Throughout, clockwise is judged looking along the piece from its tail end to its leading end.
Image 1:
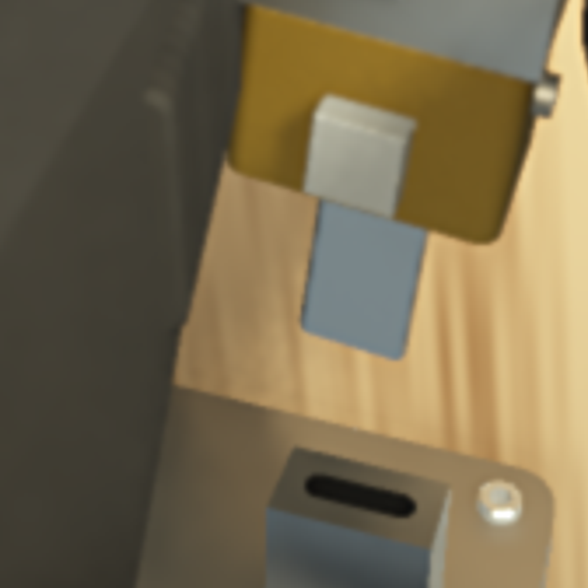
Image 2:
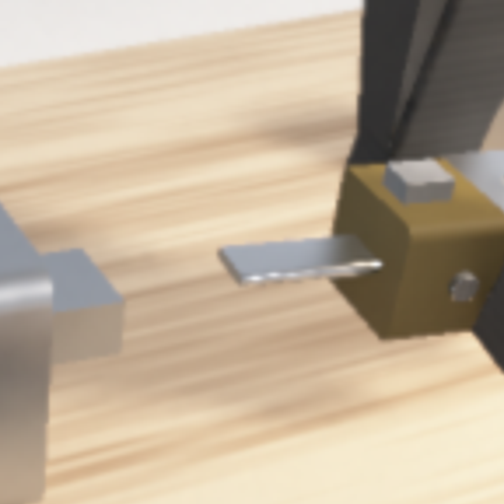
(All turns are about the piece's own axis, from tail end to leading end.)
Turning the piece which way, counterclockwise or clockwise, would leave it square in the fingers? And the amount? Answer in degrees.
Counterclockwise, 15 degrees

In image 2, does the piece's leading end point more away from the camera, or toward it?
Toward

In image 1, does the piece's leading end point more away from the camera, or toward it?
Away
